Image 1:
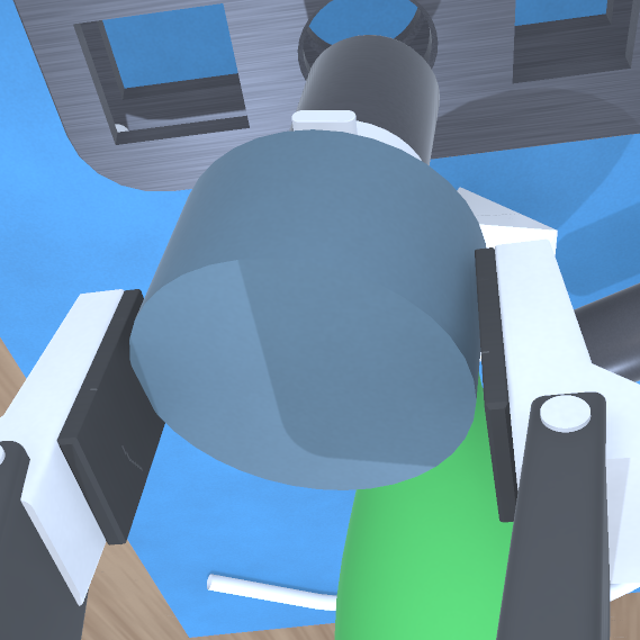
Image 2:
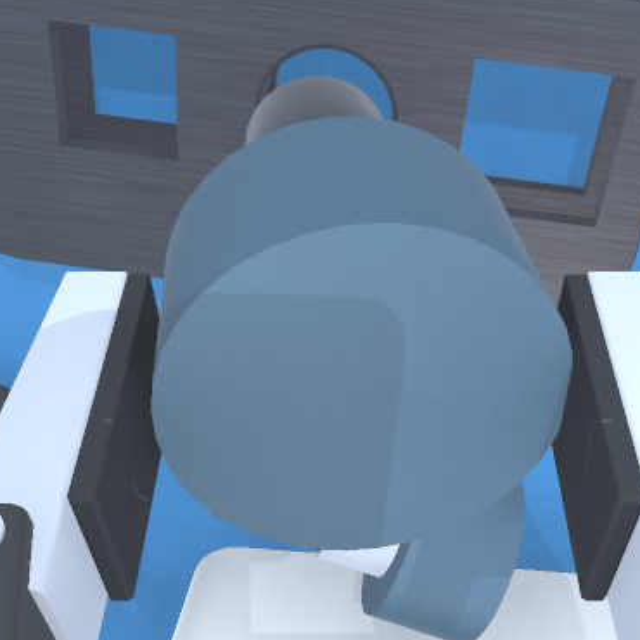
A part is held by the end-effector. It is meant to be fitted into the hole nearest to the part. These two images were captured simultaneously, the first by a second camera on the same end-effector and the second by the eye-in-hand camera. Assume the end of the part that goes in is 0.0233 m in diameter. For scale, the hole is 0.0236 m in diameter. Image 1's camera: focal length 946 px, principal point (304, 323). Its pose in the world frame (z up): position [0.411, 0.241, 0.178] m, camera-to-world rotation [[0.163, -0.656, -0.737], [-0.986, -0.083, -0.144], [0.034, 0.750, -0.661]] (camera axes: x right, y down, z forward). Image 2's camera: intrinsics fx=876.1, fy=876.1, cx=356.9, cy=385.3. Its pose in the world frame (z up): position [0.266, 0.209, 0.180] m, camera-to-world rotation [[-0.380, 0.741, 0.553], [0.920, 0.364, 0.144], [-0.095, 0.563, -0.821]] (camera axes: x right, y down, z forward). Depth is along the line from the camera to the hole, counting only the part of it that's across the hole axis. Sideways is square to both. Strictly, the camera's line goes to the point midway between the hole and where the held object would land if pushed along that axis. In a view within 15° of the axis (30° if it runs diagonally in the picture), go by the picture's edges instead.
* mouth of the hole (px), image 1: (367, 51)
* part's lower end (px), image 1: (373, 92)
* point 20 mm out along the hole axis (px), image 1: (376, 118)
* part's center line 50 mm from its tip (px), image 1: (323, 292)
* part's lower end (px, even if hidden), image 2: (316, 144)
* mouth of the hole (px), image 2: (325, 119)
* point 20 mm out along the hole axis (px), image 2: (309, 159)
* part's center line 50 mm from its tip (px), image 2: (348, 316)
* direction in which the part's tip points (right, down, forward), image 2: [-0.11, -0.63, 0.77]
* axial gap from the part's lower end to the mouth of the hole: 13 mm
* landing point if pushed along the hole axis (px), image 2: (325, 119)
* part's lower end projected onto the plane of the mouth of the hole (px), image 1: (367, 51)
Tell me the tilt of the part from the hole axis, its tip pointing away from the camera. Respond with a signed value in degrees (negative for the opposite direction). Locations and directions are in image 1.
4
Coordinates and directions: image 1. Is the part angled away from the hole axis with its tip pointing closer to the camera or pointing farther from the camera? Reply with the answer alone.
farther
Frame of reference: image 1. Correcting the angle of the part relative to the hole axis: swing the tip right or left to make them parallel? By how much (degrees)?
left, 12°
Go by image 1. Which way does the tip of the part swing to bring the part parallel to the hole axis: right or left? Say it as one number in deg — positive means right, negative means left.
-12
